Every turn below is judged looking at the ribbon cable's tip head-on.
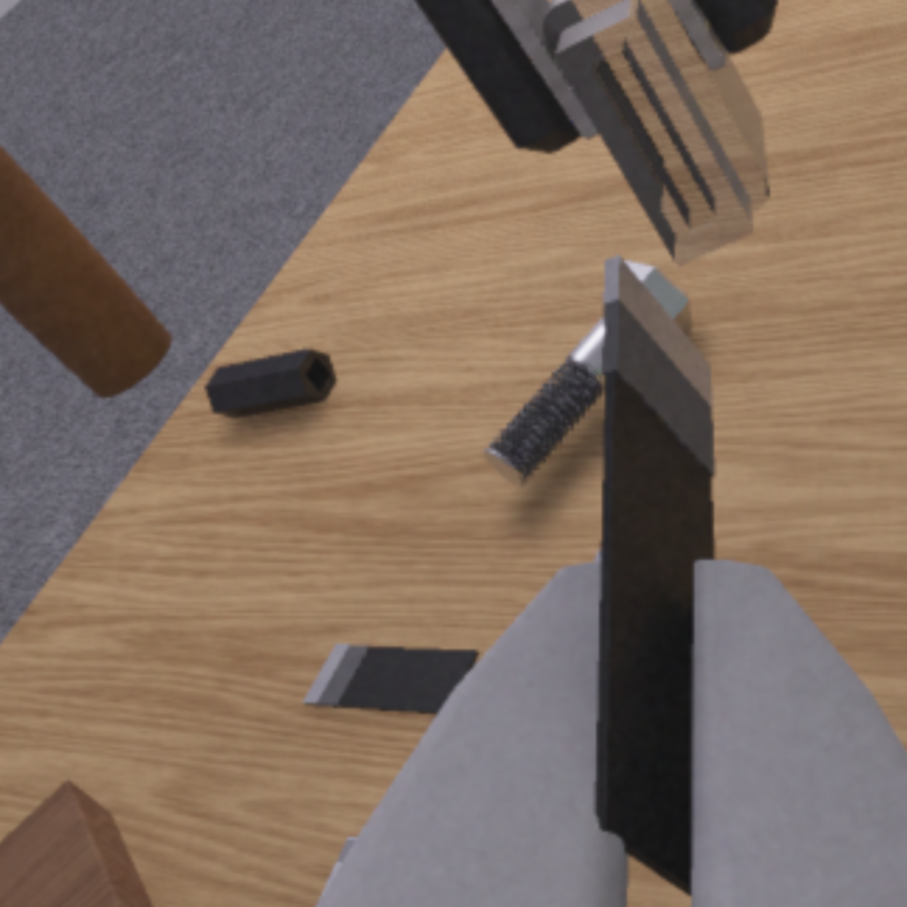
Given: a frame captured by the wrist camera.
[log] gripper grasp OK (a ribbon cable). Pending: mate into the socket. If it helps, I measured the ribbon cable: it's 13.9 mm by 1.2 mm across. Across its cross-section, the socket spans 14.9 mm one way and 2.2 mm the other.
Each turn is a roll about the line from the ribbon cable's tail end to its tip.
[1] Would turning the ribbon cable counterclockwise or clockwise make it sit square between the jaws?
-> Counterclockwise
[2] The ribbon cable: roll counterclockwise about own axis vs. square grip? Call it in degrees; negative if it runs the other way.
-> -27
